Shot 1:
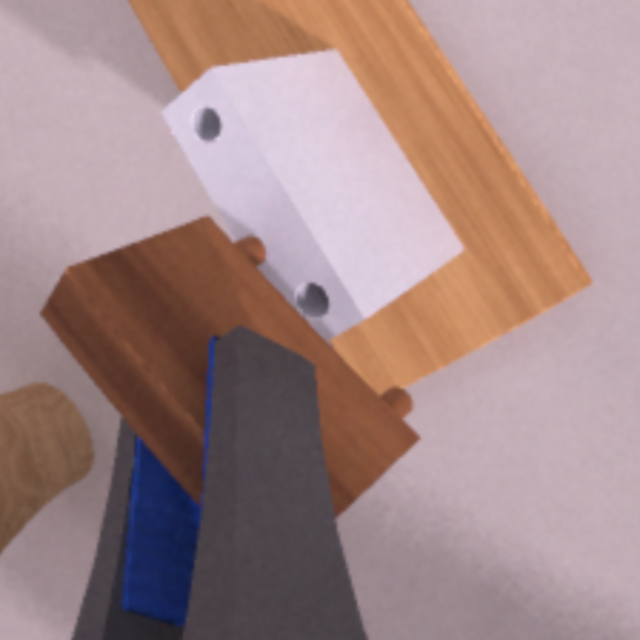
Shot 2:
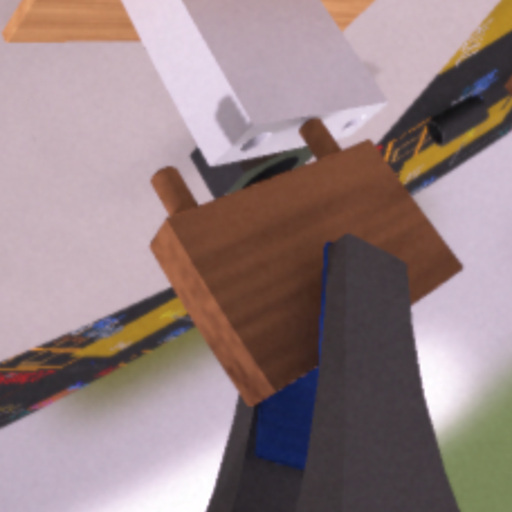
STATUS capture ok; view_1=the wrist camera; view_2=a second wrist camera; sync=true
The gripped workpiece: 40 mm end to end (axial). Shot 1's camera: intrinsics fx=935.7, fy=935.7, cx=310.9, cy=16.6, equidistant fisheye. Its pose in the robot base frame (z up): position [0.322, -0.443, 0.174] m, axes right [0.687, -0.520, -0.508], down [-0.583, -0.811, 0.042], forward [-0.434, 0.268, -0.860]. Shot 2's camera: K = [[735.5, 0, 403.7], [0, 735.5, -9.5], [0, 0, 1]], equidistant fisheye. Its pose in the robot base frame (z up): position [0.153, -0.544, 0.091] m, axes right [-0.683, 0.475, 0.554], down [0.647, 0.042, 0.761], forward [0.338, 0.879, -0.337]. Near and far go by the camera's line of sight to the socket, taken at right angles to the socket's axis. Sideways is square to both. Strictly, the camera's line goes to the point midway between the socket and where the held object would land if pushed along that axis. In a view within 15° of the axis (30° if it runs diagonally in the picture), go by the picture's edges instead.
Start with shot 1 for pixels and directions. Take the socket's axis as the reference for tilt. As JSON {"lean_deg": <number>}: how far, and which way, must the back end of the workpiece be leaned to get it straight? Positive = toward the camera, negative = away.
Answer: {"lean_deg": 2}
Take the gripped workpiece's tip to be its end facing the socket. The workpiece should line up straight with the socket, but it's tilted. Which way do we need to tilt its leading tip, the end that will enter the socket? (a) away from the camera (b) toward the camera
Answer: a
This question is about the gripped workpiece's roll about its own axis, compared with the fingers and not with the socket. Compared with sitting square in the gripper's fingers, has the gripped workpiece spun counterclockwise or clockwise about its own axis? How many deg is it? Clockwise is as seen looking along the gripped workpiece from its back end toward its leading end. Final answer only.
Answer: counterclockwise, 12 deg
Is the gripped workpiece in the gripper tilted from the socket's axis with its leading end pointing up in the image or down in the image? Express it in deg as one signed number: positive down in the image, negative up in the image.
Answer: -1
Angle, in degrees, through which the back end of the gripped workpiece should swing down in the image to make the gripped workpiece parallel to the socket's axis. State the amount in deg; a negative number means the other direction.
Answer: -1
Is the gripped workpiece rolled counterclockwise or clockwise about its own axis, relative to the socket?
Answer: counterclockwise
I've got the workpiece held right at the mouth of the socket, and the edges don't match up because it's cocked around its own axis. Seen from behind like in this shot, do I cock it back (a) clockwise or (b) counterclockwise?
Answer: a
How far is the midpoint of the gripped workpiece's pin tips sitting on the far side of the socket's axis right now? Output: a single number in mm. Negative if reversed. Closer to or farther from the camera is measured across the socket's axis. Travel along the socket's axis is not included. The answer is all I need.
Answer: -2.1
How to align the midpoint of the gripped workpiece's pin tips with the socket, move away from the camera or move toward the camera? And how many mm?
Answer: away, 2.1 mm
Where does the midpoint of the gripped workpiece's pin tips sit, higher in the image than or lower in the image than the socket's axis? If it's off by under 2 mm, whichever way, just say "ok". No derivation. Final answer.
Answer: lower
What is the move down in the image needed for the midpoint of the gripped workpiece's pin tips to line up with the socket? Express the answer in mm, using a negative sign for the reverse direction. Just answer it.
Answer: -20.9
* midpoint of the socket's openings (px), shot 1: [257, 211]
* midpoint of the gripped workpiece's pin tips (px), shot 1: [326, 324]
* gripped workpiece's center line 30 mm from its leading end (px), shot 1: [207, 397]
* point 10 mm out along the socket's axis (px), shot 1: [220, 225]
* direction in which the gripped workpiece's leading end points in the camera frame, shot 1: [0.53, -0.07, 0.84]
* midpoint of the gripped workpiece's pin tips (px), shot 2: [240, 146]
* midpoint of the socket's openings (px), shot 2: [308, 131]
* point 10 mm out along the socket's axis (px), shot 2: [335, 172]
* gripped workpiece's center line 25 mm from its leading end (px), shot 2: [317, 264]
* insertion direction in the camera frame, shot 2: [-0.55, -0.76, 0.34]
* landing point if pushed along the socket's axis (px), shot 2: [239, 145]
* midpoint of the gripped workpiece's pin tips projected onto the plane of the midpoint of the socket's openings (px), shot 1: [327, 323]
